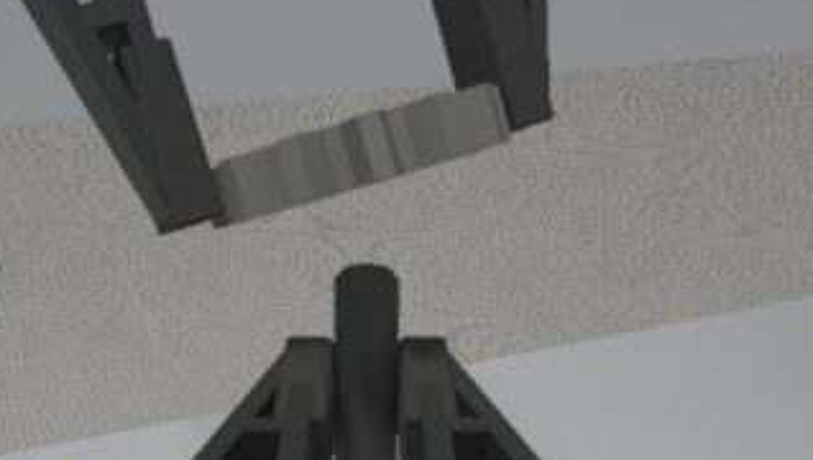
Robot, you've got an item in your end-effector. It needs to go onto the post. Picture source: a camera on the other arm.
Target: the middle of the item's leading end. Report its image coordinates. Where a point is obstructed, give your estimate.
x=362, y=185
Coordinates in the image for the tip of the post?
x=366, y=268
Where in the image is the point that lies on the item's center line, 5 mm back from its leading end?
x=352, y=152
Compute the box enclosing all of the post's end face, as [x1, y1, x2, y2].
[344, 263, 388, 272]
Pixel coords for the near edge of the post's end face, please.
x=366, y=272
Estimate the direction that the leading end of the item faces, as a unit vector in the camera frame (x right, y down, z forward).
[0.28, 0.95, 0.14]
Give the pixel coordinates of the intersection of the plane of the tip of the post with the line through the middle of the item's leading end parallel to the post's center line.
x=362, y=261
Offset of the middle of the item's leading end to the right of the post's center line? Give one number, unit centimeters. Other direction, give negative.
-0.06
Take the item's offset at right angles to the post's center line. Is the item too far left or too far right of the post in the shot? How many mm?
Left, 0.6 mm
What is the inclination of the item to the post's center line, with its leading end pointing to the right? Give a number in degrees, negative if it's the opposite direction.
17
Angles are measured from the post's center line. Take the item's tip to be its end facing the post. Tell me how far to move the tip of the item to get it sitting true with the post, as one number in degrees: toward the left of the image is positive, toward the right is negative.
17°
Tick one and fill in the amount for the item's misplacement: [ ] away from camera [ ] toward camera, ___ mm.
Away from camera, 4.7 mm
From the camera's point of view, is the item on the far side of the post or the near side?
The far side
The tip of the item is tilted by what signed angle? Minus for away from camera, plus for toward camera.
+9°
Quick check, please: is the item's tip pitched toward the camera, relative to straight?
Yes
